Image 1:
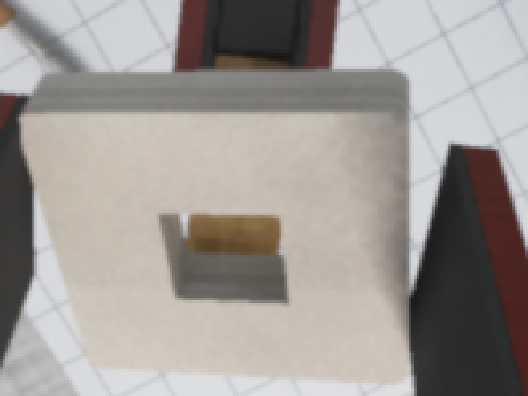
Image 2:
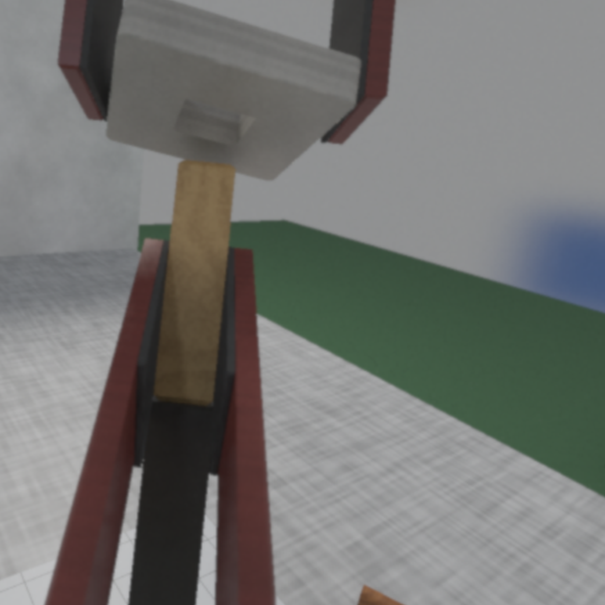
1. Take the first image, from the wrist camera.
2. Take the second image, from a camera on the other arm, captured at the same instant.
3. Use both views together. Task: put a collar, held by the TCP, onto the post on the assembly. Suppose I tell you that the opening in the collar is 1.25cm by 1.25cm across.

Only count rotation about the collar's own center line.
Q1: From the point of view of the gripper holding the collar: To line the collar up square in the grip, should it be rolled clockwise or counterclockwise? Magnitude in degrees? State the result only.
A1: clockwise, 11 degrees
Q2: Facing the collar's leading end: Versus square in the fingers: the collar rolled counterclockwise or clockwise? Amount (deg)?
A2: clockwise, 11 degrees
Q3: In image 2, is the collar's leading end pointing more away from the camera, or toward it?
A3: toward
